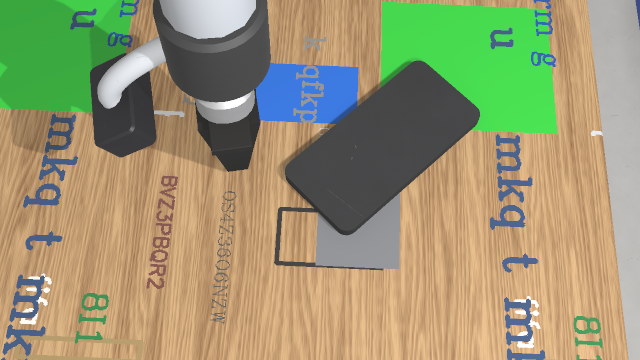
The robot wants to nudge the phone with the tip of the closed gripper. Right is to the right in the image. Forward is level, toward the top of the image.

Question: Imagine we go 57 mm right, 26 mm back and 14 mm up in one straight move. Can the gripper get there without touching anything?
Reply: Yes.
